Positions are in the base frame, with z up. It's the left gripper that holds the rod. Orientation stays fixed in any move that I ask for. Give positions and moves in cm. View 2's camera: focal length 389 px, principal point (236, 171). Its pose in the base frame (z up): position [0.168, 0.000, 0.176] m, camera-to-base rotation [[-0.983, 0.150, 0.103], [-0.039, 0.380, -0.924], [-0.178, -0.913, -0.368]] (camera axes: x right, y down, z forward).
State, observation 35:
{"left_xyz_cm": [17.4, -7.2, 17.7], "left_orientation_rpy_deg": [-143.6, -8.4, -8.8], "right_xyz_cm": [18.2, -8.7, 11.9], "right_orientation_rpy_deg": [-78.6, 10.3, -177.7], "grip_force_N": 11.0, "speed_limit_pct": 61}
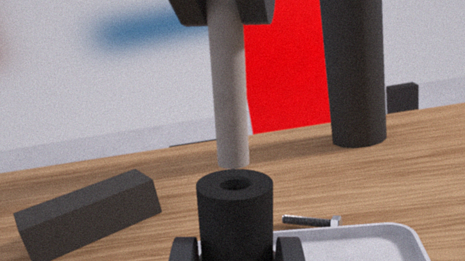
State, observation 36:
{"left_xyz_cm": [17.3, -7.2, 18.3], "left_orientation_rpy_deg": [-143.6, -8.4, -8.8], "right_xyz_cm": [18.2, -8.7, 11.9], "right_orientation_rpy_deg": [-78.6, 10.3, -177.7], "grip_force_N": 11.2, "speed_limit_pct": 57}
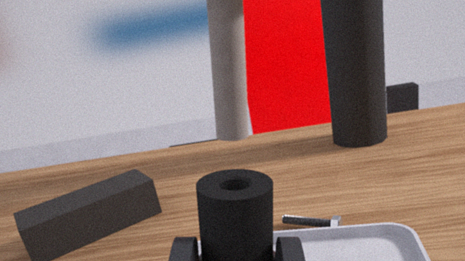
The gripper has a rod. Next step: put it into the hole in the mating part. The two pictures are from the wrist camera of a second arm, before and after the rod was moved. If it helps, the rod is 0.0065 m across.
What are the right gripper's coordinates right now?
[18.2, -8.7, 11.9]

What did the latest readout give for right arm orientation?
[-78.6, 10.3, -177.7]

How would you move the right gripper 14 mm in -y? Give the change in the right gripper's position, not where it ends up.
[0.0, -1.4, 0.0]
